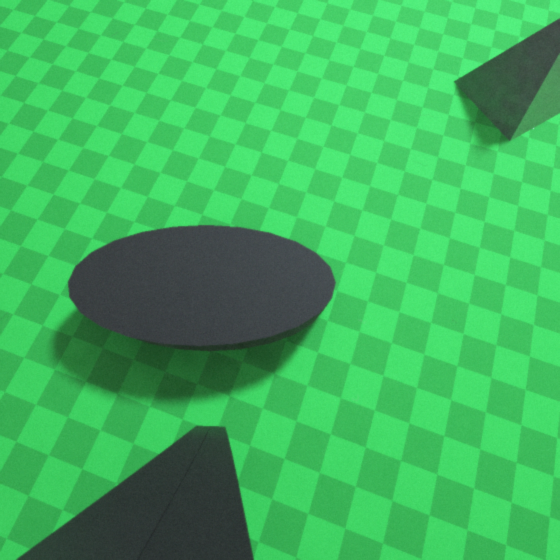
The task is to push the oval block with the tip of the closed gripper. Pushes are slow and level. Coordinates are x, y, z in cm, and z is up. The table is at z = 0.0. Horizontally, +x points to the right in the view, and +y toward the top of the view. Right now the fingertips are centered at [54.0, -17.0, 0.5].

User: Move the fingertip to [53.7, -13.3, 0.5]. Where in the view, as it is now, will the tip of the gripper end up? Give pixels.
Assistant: [210, 316]

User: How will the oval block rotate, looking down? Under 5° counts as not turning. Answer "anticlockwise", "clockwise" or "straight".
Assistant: straight

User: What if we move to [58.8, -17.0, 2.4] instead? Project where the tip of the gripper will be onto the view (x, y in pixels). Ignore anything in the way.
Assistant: [379, 441]

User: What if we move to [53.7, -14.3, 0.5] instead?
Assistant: [208, 345]

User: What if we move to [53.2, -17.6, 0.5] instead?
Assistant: [184, 451]

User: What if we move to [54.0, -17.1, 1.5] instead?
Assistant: [205, 438]
